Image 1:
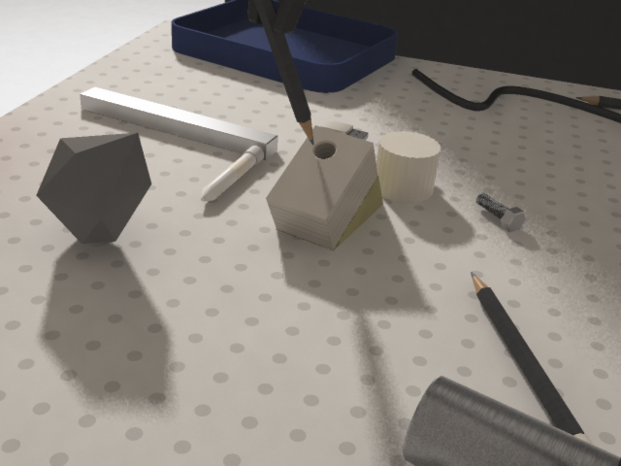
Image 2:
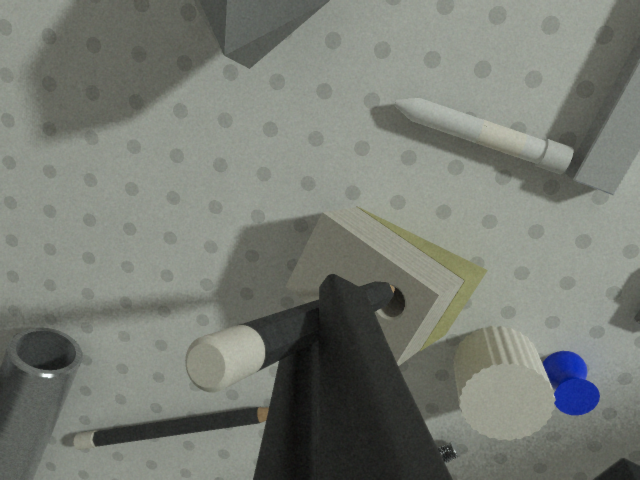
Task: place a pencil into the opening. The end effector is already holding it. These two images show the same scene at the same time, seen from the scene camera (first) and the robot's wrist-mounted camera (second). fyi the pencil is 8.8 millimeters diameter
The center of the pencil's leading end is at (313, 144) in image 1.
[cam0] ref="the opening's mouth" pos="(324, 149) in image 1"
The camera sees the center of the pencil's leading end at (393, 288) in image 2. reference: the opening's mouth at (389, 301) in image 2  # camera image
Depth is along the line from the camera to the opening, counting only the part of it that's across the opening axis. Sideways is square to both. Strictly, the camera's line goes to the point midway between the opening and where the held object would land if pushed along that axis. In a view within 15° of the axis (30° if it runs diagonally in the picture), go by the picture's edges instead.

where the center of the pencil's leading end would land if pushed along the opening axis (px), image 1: (313, 147)

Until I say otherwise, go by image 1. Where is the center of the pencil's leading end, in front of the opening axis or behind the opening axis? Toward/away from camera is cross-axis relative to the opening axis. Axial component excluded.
behind

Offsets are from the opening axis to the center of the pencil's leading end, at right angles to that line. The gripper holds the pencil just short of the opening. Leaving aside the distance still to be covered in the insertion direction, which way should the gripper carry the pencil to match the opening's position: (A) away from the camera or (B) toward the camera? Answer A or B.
B
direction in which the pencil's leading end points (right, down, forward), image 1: [0.27, 0.69, 0.67]

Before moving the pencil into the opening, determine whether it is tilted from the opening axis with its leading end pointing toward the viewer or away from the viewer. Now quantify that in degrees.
toward, 12°
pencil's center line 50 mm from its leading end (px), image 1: (286, 66)

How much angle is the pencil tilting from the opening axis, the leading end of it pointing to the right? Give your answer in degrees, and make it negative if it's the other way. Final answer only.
5

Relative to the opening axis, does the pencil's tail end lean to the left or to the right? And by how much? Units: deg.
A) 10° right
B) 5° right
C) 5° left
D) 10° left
C
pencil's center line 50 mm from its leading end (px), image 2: (352, 305)

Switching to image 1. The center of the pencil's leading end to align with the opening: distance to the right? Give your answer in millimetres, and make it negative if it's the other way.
5.4

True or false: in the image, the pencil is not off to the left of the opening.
False
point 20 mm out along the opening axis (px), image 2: (364, 314)
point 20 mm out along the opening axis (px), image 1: (319, 124)
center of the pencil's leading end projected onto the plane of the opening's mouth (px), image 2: (396, 286)
